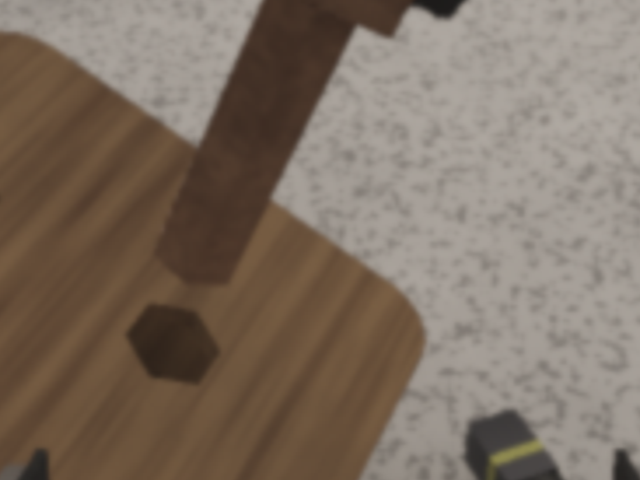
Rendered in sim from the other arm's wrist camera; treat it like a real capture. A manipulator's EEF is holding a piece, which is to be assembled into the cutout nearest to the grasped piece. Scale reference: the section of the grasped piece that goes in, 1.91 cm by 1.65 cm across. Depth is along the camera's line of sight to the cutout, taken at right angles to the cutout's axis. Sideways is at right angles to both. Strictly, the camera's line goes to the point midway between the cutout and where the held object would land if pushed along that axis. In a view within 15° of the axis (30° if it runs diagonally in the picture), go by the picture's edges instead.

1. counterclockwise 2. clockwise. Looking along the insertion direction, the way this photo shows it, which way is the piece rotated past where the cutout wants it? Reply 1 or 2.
1

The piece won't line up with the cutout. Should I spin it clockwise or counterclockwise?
Spin it 13.9° clockwise.

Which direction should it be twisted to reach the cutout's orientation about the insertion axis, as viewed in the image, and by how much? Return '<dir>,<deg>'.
clockwise,13.9

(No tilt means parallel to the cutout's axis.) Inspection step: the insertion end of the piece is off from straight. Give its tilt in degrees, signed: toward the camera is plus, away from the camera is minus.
7.2°

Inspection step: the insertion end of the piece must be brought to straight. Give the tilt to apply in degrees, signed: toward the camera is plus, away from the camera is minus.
-7.2°

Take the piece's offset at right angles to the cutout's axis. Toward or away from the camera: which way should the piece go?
Toward the camera

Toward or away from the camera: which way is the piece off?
Away from the camera

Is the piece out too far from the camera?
Yes

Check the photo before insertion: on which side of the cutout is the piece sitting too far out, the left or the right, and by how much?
The left, 6.0 mm

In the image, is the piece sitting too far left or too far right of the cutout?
Left

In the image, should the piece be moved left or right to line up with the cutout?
Right

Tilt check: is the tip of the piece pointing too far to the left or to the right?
right

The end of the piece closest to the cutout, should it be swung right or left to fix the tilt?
It should be swung left.
